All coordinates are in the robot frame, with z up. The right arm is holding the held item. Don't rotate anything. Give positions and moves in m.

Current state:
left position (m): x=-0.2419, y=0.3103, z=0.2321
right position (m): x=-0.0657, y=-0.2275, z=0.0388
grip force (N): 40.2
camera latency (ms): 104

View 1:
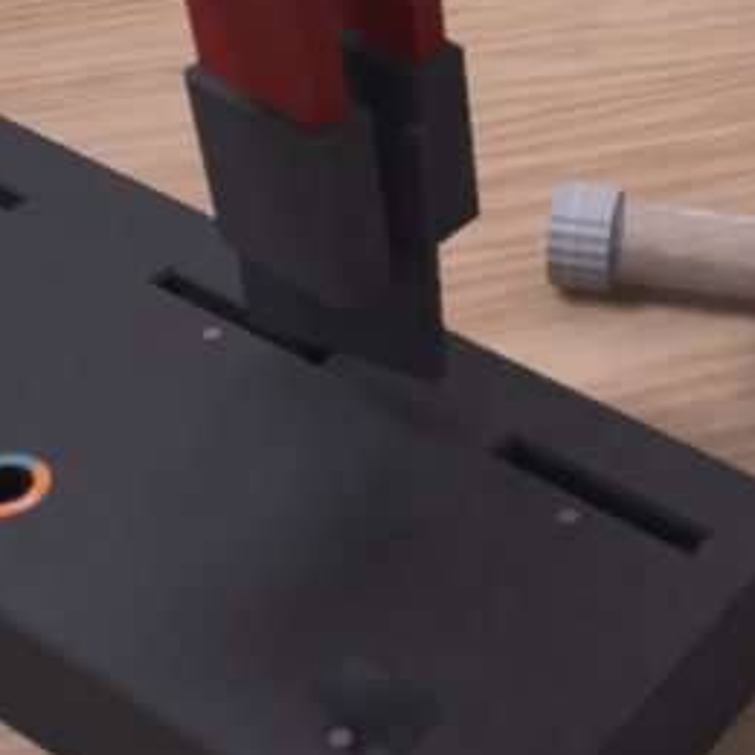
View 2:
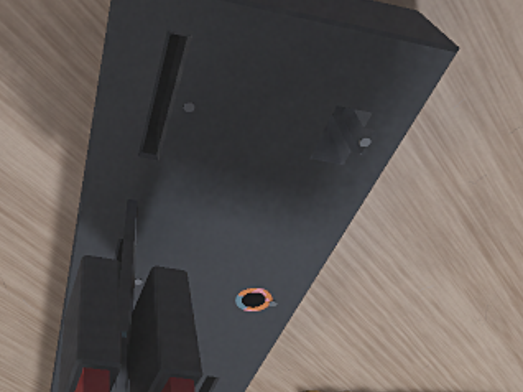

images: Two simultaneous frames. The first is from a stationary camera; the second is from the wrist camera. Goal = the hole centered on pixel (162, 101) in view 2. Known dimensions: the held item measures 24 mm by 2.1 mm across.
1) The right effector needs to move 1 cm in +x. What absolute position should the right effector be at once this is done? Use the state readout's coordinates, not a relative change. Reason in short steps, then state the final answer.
Now at x=-0.0657, y=-0.2275, z=0.0388
Move by x=0.0100, y=0.0000, z=0.0000
x: -0.0657 + 0.0100 = -0.0557
y: -0.2275 + 0.0000 = -0.2275
z: 0.0388 + 0.0000 = 0.0388
Answer: x=-0.0557, y=-0.2275, z=0.0388
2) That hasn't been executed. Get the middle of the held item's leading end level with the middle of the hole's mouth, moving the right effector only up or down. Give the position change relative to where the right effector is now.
x=0.0000, y=0.0000, z=-0.0029
